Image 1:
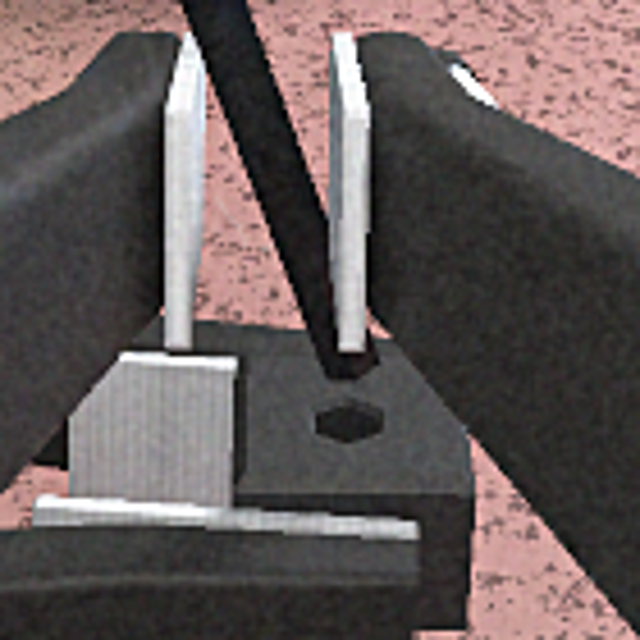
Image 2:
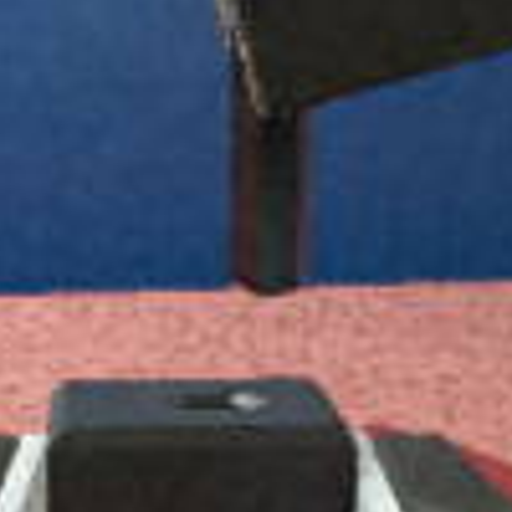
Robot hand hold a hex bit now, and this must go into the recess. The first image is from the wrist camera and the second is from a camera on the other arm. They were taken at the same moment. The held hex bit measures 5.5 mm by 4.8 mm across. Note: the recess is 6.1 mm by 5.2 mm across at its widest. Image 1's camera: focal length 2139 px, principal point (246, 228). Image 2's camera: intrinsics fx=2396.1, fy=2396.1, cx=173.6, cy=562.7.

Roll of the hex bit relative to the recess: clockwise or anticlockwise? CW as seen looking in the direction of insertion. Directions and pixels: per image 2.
Anticlockwise

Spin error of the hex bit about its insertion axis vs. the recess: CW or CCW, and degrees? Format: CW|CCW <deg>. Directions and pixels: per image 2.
CCW 9

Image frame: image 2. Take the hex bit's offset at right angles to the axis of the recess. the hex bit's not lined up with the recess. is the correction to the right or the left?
to the left

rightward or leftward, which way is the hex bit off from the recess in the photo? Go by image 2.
rightward

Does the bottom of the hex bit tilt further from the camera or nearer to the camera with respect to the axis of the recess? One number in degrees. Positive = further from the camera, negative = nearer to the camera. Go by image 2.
19
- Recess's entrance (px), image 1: (346, 419)
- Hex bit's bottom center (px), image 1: (352, 366)
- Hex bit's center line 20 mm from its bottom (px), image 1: (275, 164)
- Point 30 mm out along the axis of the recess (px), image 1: (356, 110)
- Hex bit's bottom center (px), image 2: (268, 282)
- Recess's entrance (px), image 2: (211, 401)
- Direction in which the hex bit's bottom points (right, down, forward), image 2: [0.01, 0.83, 0.55]
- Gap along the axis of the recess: 8.0 mm
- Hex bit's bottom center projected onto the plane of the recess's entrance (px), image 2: (267, 400)
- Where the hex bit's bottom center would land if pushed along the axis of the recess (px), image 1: (349, 445)
